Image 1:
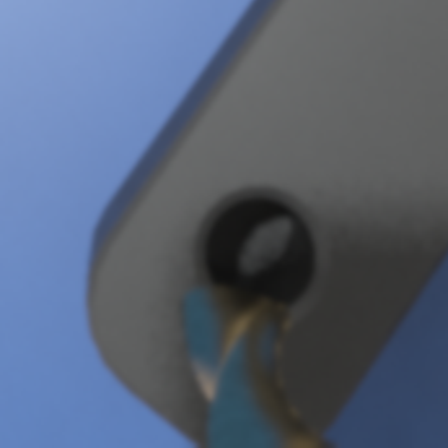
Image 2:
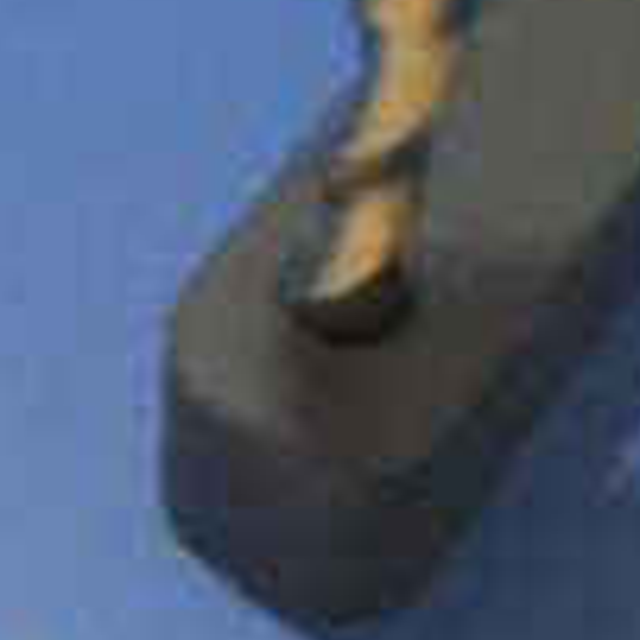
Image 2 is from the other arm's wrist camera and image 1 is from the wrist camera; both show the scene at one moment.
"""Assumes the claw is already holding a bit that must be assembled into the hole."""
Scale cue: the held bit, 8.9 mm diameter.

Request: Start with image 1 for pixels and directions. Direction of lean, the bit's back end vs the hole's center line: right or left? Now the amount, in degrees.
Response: Right, 2°
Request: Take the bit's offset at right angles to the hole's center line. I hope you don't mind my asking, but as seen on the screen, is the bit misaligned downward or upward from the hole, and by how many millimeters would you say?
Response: Downward, 4 mm
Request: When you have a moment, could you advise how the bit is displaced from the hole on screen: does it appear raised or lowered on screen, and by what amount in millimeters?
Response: Lowered, 4 mm
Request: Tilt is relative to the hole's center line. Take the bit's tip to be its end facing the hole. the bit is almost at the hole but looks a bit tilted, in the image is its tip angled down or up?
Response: its tip is angled up.
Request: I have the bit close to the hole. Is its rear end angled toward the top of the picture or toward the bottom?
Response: Bottom
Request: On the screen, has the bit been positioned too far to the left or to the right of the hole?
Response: It has been positioned too far to the left.
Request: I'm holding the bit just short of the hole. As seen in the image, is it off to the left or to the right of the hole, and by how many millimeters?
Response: To the left, 3 mm
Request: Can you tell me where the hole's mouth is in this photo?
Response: x=261, y=257
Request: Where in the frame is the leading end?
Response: x=233, y=312
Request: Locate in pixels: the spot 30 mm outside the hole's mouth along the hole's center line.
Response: x=303, y=331
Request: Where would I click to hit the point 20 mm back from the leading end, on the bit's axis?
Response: x=267, y=430
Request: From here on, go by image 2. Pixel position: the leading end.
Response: x=327, y=300
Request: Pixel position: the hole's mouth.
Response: x=355, y=289
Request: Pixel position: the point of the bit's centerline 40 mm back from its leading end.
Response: x=402, y=40
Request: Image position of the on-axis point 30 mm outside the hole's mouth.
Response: x=384, y=34
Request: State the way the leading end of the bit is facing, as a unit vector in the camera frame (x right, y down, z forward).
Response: [0.00, 0.49, 0.87]
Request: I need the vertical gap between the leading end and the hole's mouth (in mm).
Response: 4 mm
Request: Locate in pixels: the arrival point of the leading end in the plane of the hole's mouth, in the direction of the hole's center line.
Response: x=324, y=330
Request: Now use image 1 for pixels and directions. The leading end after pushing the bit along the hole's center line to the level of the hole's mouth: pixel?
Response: x=229, y=303
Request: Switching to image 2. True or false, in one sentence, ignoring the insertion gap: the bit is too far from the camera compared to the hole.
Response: False, it is not too far from the camera.
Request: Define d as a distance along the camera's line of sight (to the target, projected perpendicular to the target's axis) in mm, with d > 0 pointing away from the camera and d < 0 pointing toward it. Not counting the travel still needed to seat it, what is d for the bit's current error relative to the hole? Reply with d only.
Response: -4
